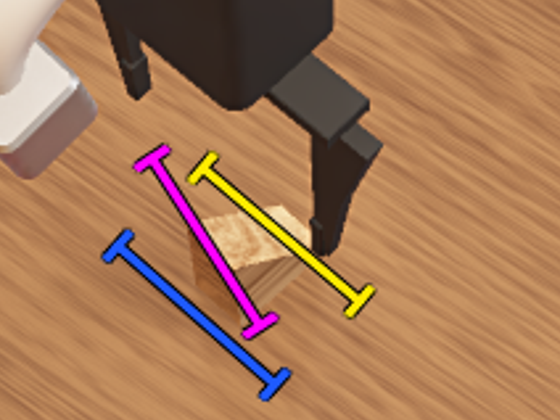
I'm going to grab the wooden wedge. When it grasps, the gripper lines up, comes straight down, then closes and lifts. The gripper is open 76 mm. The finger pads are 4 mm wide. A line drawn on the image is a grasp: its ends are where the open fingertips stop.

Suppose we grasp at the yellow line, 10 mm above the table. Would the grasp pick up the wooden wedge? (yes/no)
yes
